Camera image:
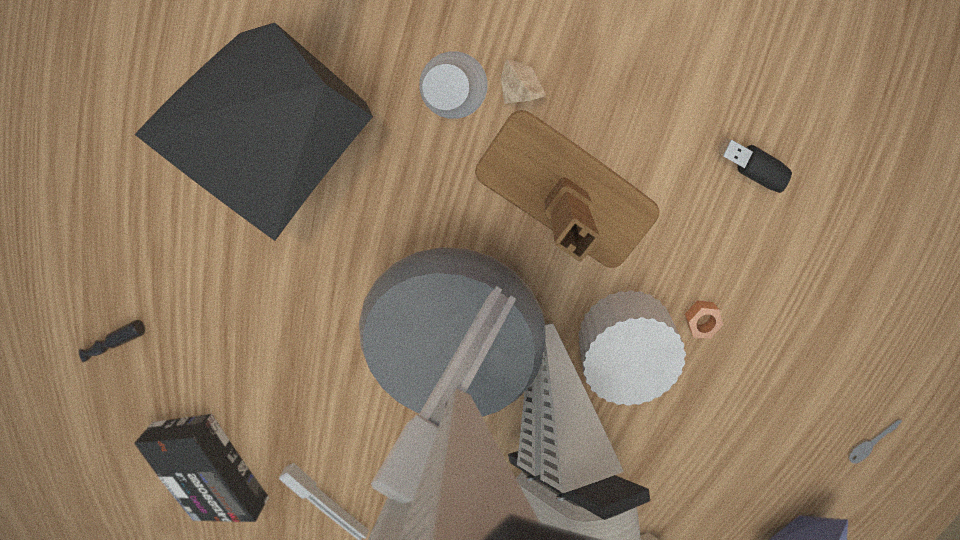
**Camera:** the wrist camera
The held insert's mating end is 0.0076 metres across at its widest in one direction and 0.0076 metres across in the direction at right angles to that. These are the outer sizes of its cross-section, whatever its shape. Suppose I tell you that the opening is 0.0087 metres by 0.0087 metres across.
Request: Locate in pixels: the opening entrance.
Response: (577, 240)

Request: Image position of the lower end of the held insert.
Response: (501, 297)

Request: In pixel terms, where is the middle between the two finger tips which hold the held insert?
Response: (437, 425)

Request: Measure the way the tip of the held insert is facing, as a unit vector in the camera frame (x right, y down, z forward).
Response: [0.42, -0.68, 0.60]

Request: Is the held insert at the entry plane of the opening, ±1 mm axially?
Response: No

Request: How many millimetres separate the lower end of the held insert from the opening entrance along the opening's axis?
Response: 8.5 mm

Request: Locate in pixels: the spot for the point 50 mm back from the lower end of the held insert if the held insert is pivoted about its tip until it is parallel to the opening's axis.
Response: (490, 386)

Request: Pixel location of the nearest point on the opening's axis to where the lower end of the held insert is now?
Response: (579, 249)

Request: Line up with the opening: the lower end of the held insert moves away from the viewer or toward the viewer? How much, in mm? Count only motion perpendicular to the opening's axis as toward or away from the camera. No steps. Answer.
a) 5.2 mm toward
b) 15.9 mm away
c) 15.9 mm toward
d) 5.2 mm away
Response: c

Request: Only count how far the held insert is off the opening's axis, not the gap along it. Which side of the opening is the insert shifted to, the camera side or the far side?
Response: The far side, 15.9 mm.

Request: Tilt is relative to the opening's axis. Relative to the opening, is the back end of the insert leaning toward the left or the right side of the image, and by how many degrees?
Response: Toward the left side, 22 degrees

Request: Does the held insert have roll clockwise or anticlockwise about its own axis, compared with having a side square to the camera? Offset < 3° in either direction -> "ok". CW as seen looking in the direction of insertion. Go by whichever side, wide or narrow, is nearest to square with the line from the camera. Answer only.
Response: Clockwise

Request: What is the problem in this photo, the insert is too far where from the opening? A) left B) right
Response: A

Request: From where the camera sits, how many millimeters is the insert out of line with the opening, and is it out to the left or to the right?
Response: 26.0 mm, to the left

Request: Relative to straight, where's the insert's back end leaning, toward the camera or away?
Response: It's leaning away from the camera.
